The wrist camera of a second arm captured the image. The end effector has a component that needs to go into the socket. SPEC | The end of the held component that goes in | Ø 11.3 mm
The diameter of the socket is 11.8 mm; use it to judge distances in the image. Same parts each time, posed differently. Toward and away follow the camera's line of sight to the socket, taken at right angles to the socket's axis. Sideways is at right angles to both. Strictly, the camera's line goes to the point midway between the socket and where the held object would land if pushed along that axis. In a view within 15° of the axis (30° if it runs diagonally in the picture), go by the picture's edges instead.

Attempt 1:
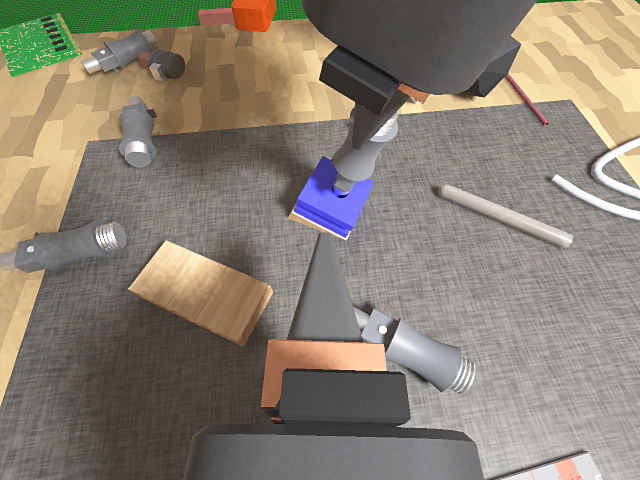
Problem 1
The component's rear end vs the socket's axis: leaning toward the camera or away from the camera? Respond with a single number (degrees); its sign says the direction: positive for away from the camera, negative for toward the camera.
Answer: 0
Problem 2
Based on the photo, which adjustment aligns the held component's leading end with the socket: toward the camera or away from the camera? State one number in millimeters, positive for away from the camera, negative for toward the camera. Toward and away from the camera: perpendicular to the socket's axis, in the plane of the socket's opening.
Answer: 0
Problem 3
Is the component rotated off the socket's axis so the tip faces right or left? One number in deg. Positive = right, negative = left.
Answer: 0
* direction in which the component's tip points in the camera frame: [-0.21, 0.39, 0.90]

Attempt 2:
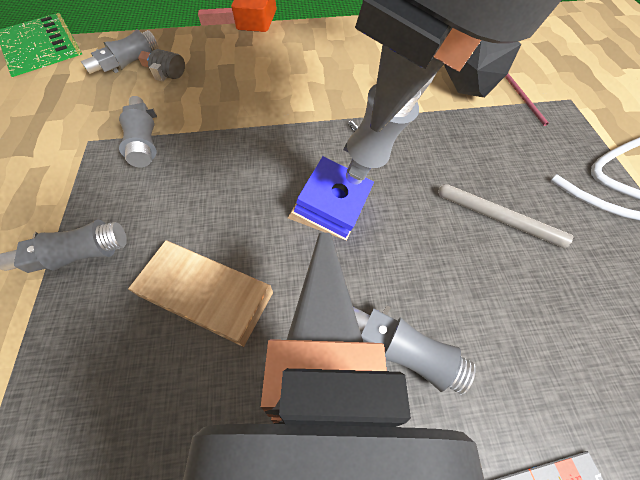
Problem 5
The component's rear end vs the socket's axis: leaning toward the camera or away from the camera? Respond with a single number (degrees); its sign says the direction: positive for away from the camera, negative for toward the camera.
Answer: 0
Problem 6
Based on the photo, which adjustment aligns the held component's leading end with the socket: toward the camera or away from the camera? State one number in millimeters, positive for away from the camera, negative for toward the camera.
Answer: -2
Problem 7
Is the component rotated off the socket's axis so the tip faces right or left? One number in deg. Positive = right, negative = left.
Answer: 0
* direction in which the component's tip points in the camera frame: [-0.21, 0.39, 0.90]

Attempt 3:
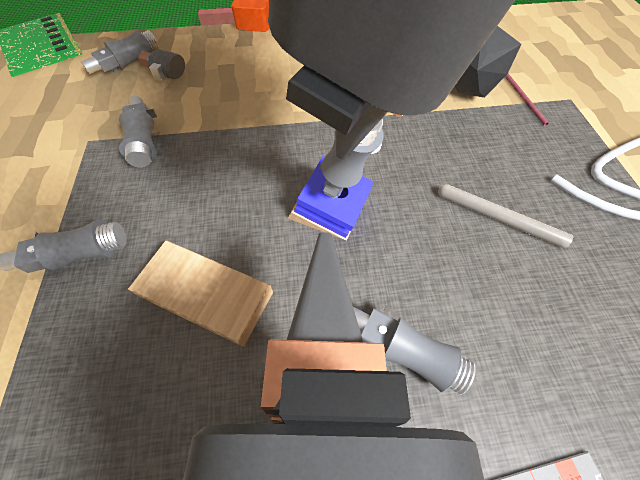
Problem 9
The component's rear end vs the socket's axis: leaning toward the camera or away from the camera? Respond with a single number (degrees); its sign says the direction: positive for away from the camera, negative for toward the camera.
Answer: -3
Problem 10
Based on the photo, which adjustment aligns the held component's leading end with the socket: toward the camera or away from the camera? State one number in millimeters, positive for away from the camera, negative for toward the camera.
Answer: +4
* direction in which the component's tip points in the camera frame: [-0.19, 0.35, 0.92]

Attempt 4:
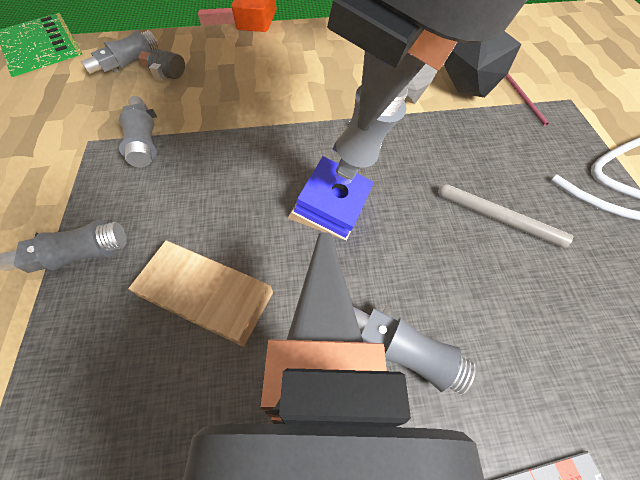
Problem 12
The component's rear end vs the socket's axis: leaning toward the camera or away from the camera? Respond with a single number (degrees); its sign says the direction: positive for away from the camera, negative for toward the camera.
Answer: +1
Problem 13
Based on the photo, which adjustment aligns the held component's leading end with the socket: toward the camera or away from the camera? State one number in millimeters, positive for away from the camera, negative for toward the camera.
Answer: 0
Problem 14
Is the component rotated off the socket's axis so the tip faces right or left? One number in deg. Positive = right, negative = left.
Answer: -1
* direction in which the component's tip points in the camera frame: [-0.23, 0.41, 0.89]

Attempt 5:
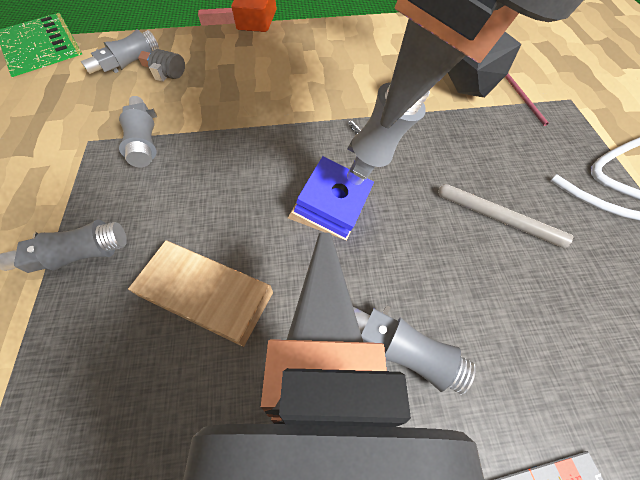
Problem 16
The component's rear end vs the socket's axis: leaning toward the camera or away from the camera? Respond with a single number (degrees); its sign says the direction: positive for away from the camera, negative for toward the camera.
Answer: +5
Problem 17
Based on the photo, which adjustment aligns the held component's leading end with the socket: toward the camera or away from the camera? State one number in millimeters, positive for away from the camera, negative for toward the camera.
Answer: -4
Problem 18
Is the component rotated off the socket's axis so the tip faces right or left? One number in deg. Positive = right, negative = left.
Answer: -3
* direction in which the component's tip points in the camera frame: [-0.28, 0.44, 0.86]

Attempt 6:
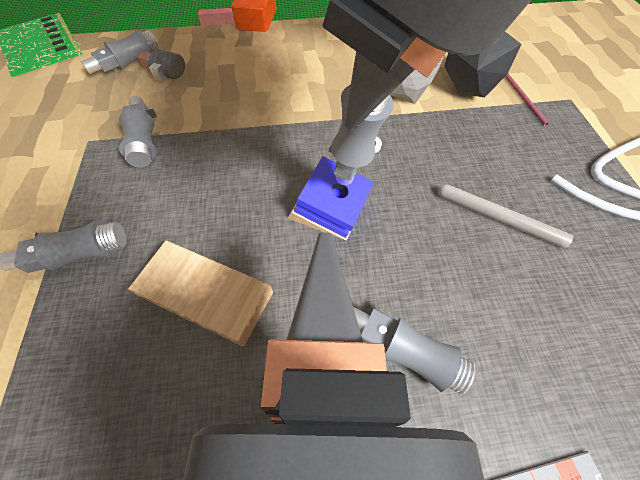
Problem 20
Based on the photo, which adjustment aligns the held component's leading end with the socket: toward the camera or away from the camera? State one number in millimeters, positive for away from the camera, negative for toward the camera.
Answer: -1
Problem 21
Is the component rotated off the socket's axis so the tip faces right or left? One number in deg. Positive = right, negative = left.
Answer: +6
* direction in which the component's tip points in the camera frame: [-0.11, 0.42, 0.90]

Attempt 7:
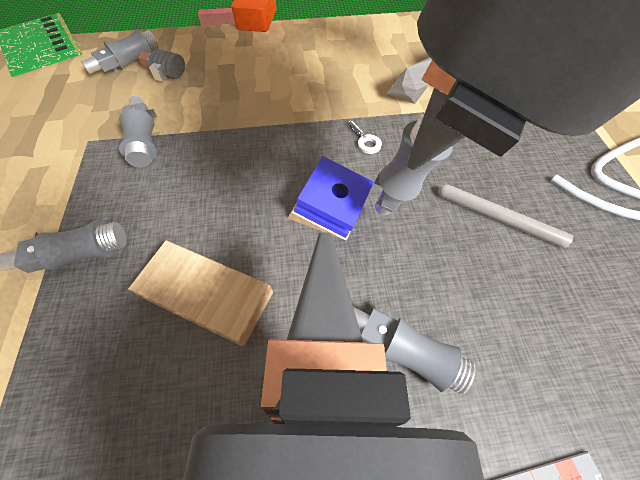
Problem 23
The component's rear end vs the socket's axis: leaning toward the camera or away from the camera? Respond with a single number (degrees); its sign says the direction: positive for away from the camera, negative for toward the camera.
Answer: +2
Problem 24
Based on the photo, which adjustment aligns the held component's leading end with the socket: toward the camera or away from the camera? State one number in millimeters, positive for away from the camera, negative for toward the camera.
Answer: 0
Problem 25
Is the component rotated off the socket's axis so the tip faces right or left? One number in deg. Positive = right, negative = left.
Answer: +3
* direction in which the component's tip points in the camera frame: [-0.18, 0.45, 0.88]

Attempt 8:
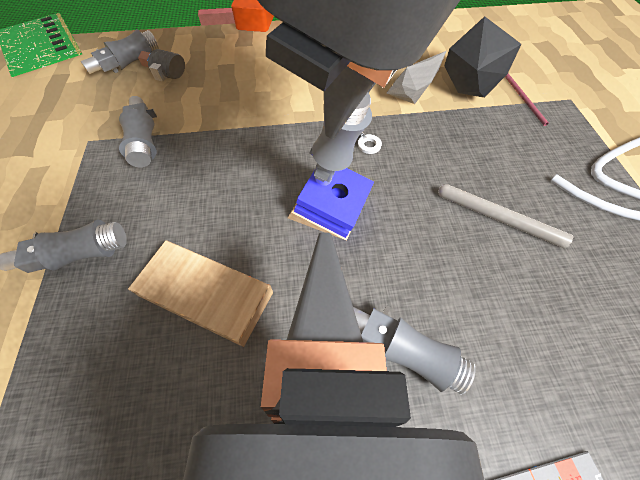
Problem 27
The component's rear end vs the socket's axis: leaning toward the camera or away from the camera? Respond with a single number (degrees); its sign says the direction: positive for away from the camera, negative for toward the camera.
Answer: -1
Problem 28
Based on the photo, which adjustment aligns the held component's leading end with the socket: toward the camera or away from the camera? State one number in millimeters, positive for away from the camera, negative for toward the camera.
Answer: -2
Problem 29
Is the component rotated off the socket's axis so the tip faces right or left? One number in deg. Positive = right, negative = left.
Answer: 0
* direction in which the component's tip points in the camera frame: [-0.20, 0.38, 0.90]
